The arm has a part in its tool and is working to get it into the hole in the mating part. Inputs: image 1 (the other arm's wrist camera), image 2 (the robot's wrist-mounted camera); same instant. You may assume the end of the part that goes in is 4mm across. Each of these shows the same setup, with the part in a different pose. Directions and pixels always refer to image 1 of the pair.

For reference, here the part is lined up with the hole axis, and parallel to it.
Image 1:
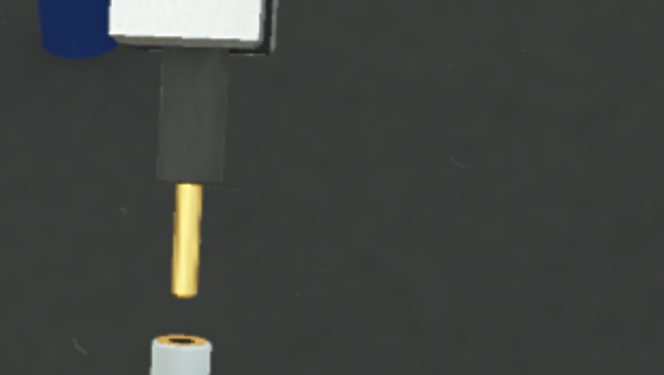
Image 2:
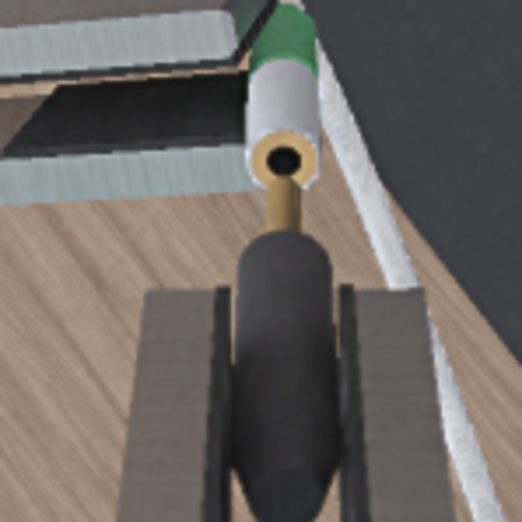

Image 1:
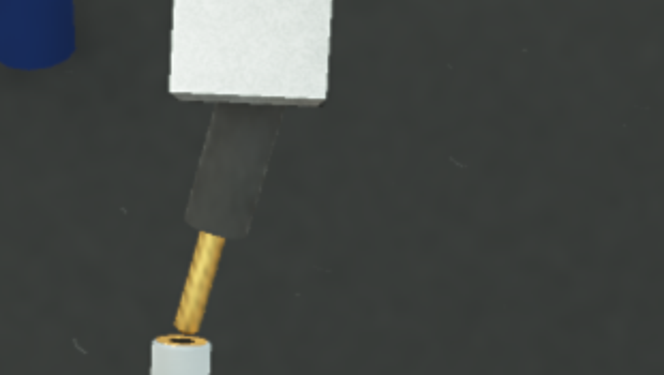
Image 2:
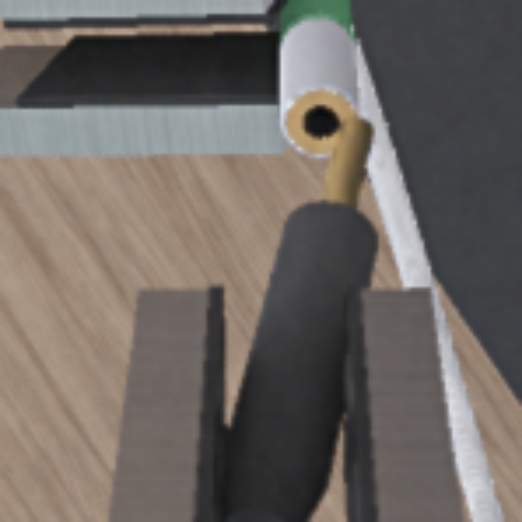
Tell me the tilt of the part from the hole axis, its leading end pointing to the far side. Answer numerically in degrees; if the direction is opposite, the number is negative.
12
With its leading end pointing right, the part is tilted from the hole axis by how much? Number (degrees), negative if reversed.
-12
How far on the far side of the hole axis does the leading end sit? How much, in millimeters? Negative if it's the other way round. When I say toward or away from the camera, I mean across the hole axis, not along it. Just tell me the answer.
4.0
